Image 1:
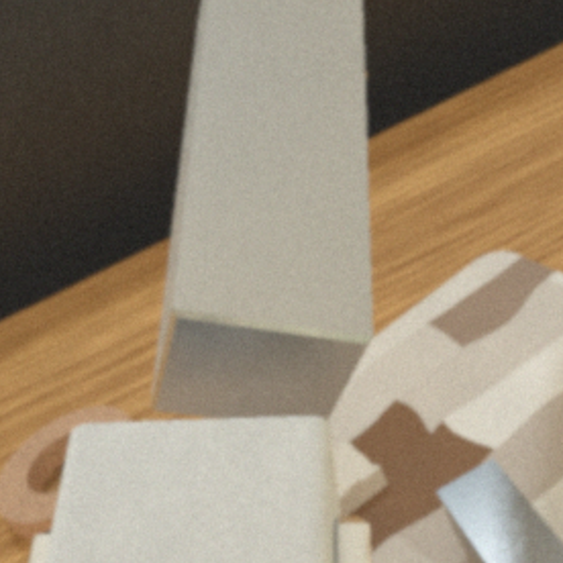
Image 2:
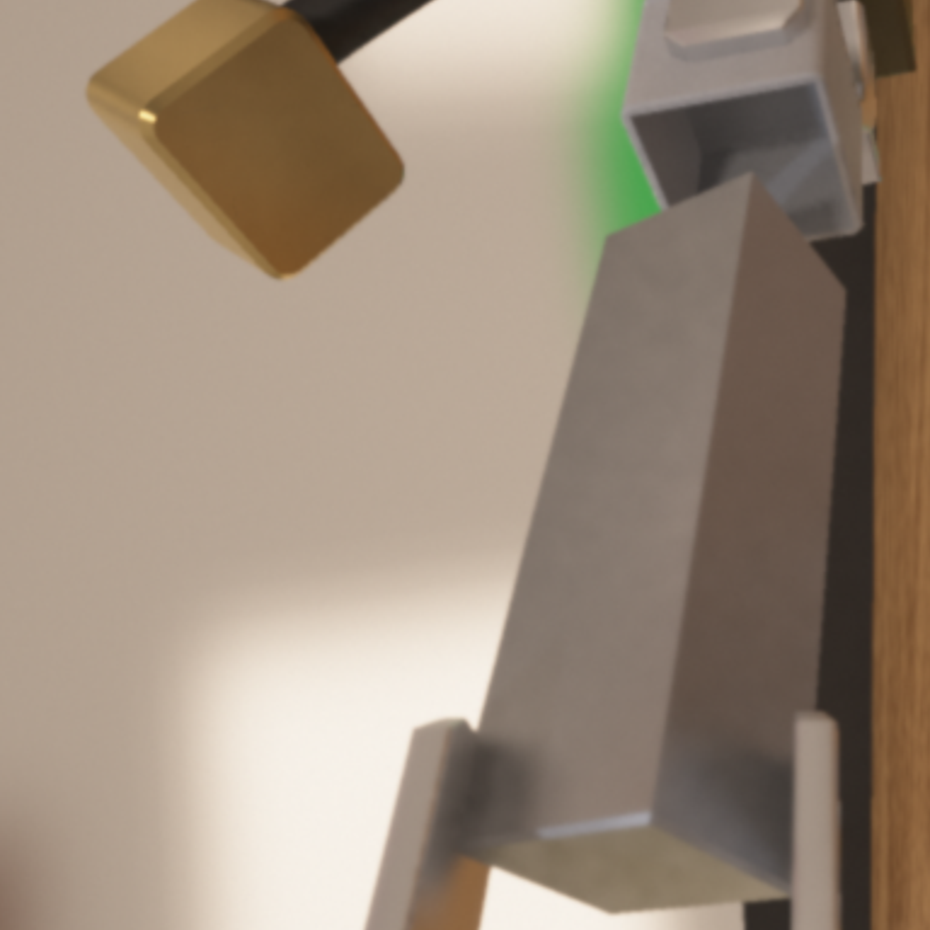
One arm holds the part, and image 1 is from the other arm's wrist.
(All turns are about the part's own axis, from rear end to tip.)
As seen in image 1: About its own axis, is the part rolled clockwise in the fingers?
yes
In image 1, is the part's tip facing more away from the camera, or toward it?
toward
